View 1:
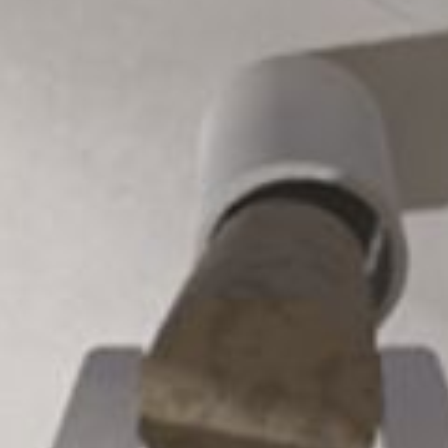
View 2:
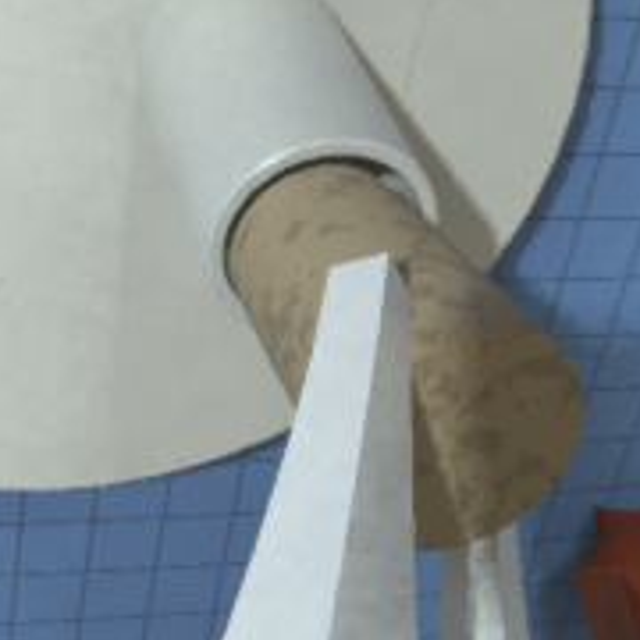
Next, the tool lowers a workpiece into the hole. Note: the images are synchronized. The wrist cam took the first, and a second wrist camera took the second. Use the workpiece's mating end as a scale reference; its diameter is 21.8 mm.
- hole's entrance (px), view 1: (299, 264)
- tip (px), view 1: (284, 281)
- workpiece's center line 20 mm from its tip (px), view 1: (271, 343)
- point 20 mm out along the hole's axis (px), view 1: (303, 347)
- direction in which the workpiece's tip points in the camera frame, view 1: [0.08, -0.22, 0.97]
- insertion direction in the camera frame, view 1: [0.00, -0.34, 0.94]
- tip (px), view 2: (318, 250)
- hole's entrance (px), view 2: (324, 242)
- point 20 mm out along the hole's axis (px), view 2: (380, 361)
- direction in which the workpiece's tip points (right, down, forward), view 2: [-0.40, -0.39, 0.83]
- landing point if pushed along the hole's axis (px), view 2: (311, 235)
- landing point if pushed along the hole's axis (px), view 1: (284, 271)
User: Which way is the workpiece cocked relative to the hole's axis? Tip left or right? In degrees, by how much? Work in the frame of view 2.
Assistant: 7 deg left
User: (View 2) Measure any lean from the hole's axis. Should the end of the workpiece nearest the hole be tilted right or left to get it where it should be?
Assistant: right
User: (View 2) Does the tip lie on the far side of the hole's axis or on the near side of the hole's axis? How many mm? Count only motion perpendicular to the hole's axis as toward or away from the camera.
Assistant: 2 mm to the near side
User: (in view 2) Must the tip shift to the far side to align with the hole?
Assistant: yes
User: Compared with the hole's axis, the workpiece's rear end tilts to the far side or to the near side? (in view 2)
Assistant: near side
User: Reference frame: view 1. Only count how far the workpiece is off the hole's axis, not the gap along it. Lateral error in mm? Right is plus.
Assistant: -2 mm
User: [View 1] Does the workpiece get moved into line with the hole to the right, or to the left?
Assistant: right
